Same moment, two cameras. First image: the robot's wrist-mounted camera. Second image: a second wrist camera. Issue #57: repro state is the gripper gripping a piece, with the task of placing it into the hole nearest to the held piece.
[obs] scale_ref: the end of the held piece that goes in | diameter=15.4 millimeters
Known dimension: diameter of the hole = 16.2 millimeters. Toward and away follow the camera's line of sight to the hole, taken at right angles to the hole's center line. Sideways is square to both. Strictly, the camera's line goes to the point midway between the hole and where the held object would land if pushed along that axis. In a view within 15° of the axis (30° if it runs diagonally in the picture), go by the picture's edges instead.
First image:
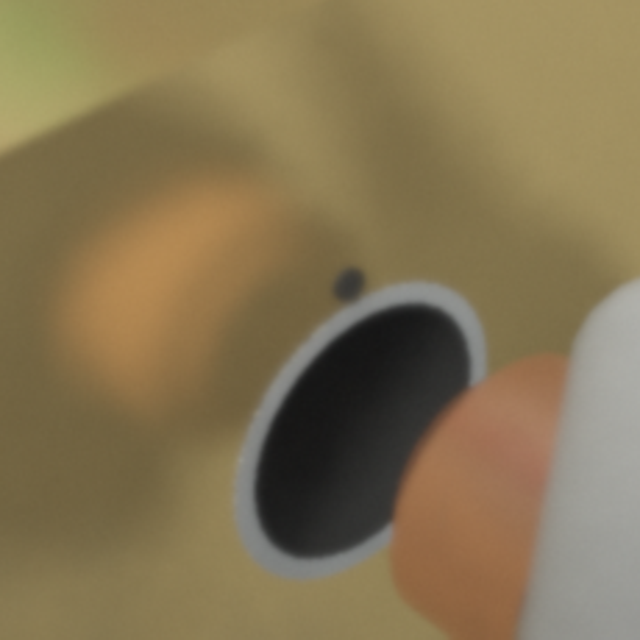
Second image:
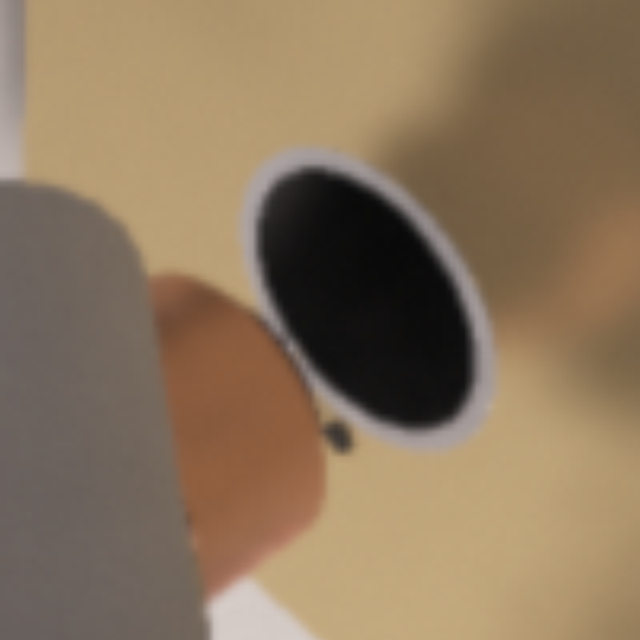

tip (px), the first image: (471, 464)
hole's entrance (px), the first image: (368, 429)
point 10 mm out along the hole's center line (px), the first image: (483, 505)
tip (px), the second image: (246, 386)
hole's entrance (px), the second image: (360, 298)
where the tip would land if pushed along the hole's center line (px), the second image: (349, 317)
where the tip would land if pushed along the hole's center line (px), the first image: (372, 400)

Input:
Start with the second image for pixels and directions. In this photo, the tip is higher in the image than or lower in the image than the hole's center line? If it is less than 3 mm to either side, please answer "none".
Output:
none

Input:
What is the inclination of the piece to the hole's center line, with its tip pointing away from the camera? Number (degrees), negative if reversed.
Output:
1

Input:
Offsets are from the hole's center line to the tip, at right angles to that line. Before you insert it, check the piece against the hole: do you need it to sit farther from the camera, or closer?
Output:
Closer

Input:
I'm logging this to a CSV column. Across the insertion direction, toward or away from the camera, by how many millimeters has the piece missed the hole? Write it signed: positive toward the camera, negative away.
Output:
-2

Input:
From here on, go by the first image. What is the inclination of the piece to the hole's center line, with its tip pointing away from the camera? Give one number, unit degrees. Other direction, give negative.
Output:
-1
